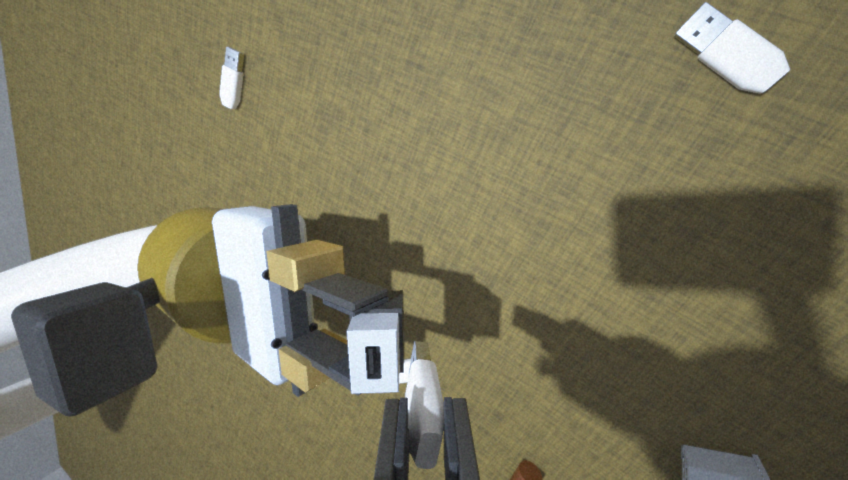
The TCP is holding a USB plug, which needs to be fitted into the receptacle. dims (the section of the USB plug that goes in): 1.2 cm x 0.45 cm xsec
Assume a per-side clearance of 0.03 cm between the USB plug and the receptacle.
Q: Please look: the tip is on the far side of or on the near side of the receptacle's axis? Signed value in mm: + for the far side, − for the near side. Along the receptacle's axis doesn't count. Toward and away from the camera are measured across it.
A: -4.9
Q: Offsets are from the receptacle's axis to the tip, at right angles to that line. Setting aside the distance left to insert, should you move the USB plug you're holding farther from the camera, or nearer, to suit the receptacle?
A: Farther
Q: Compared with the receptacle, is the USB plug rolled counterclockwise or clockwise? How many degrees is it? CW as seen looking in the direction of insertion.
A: clockwise, 11°
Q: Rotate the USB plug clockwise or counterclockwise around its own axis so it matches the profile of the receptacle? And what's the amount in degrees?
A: counterclockwise, 11°
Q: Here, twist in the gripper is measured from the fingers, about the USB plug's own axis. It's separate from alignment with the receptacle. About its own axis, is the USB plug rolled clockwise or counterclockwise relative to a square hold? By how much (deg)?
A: clockwise, 11°
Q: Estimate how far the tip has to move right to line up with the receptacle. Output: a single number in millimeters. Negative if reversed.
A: -14.6
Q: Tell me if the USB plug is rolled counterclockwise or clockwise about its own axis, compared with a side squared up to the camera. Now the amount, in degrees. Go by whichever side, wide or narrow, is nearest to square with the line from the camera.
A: clockwise, 16°
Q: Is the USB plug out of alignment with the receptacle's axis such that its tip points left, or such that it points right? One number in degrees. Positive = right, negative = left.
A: -2
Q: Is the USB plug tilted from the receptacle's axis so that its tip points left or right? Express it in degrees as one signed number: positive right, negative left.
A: -2
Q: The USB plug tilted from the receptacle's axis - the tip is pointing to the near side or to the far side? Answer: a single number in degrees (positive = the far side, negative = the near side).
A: +1
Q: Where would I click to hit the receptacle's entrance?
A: [373, 362]
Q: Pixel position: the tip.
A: [418, 358]
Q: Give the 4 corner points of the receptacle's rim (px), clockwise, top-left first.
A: [364, 346], [380, 345], [381, 379], [366, 379]
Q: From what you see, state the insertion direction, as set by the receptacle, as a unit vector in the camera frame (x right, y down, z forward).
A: [-0.04, -0.24, 0.97]
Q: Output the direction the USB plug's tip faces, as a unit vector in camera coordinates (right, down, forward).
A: [-0.08, -0.22, 0.97]
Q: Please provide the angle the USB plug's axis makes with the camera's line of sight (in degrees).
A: 32°
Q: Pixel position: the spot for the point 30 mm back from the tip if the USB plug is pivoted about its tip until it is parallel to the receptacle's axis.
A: [420, 428]
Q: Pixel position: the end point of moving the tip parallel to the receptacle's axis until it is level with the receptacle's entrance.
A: [417, 352]
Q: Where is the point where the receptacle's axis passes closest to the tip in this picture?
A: [372, 368]
